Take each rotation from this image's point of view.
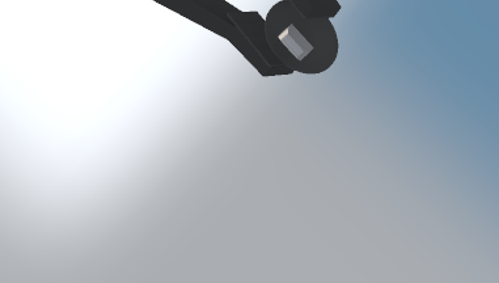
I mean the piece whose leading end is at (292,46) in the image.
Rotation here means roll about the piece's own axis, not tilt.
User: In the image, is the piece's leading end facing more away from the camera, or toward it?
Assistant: Toward

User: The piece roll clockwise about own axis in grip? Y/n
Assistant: Yes
